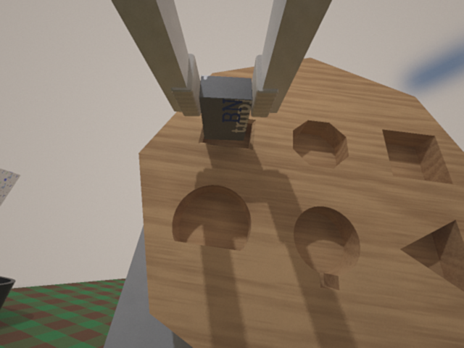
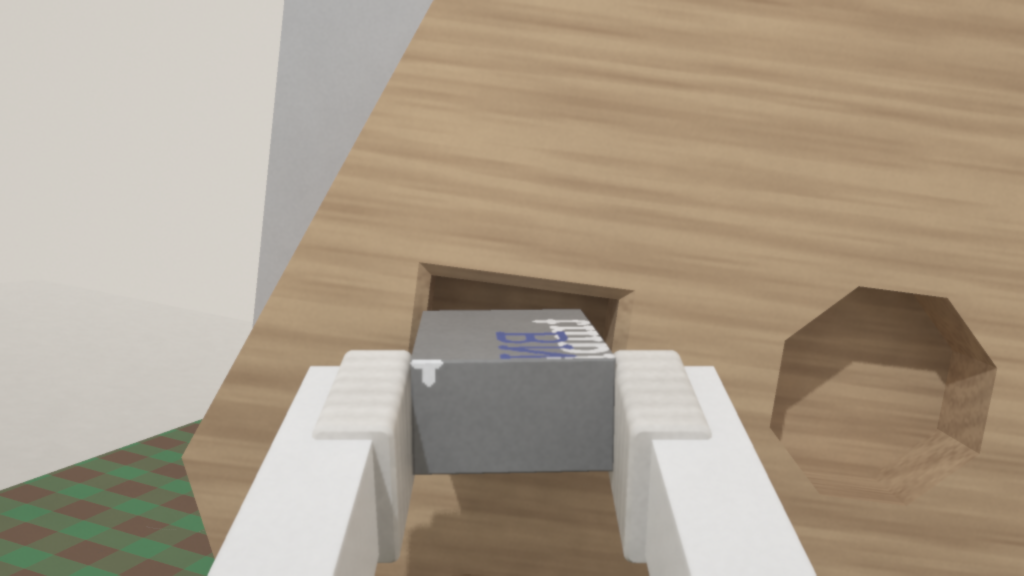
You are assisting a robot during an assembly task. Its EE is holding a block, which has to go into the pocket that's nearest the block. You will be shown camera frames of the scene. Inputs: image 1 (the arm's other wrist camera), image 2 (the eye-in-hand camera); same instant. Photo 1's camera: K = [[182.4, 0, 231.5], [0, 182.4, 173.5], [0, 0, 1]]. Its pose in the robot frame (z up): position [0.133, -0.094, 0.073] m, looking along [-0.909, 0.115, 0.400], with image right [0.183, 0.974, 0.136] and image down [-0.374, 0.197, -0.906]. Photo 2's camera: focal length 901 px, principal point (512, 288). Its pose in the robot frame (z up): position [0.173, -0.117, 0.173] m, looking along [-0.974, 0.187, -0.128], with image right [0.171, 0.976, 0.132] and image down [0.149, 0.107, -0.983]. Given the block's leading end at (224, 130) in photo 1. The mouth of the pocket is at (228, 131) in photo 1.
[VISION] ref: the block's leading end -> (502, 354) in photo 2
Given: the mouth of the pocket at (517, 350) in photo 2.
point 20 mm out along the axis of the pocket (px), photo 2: (519, 380)
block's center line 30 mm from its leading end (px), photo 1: (226, 93)
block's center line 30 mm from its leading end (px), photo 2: (512, 407)
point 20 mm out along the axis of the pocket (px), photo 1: (228, 108)
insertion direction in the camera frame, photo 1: [-0.02, 0.40, 0.92]
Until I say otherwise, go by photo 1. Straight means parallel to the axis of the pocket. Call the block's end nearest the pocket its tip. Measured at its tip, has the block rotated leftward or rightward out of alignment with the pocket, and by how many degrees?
Leftward, 2.4°
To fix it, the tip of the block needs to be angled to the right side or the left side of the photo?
It needs to be angled to the right side.
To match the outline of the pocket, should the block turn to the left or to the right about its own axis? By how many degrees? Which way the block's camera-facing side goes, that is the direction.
left, 7.6°
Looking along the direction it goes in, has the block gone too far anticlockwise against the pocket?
Yes
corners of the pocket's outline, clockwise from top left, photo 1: (208, 116), (252, 121), (249, 147), (202, 140)
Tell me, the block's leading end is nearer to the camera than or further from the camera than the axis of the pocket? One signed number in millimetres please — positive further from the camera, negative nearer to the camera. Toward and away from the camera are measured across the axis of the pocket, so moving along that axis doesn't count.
-0.3
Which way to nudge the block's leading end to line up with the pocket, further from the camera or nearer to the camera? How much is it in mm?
further, 0.3 mm
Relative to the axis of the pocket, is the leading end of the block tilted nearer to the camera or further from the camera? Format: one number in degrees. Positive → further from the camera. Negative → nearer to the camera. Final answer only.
+1.2
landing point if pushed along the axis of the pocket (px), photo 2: (502, 353)
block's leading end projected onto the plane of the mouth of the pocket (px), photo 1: (224, 131)
